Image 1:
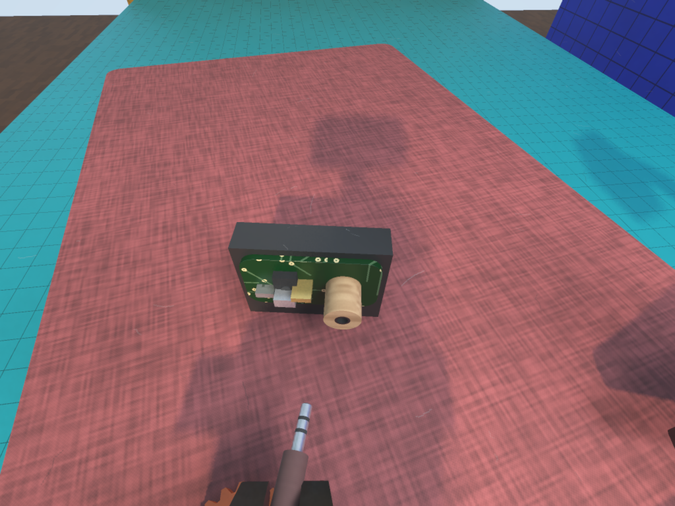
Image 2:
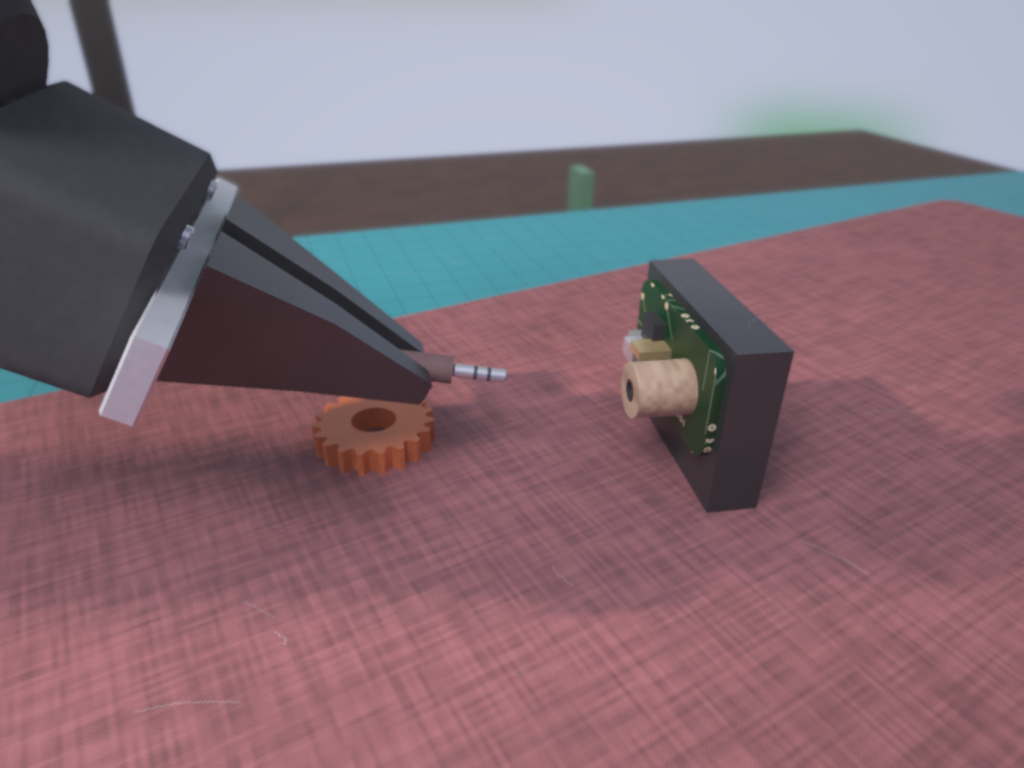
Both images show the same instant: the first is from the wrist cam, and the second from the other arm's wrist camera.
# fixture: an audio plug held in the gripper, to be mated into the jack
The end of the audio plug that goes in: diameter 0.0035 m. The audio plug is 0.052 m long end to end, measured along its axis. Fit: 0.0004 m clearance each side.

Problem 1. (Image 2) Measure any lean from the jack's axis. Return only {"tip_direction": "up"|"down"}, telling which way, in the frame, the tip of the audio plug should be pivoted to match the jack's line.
{"tip_direction": "up"}
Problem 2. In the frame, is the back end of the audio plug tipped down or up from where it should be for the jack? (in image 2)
up
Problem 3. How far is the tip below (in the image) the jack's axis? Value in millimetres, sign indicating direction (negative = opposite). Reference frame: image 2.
-5.7
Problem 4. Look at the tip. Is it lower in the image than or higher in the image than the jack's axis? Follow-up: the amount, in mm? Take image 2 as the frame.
Higher, 5.7 mm
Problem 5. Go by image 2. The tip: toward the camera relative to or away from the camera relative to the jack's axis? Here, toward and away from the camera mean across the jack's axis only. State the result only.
Away
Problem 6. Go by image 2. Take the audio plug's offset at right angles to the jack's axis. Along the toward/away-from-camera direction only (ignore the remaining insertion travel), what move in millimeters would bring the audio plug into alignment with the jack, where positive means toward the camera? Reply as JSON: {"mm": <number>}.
{"mm": 8.5}
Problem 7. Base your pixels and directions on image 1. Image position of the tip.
(307, 404)
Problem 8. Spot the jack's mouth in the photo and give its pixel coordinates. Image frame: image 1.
(342, 320)
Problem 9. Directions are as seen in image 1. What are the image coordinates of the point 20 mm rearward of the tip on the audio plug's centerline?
(290, 479)
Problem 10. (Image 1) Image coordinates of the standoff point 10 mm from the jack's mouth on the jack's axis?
(341, 346)
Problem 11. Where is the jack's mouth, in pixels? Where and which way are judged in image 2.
(629, 390)
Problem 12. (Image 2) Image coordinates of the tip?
(506, 376)
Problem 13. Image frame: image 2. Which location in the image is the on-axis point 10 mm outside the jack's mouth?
(591, 393)
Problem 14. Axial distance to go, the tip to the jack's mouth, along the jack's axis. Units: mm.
29.8 mm
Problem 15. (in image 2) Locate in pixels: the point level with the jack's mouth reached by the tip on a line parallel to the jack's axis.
(618, 368)
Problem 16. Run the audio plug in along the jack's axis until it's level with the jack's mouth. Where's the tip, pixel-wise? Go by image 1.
(314, 318)
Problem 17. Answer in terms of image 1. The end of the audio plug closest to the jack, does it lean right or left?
It leans right.
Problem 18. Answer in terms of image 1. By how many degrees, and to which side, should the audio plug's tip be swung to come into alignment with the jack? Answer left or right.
7 degrees, left
